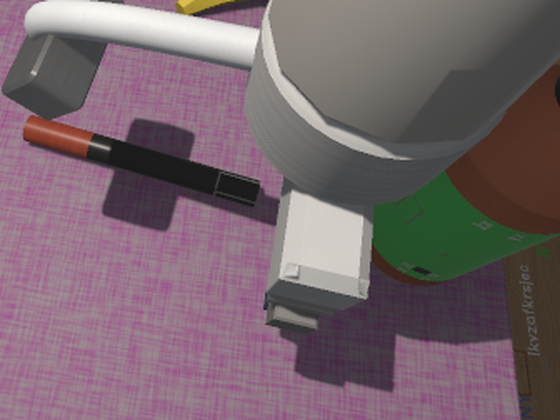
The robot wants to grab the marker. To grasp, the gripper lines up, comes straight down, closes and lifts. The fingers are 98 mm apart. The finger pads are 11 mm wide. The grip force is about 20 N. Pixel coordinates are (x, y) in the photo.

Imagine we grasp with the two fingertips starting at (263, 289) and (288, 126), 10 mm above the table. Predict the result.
The fingers miss it, and close on air.
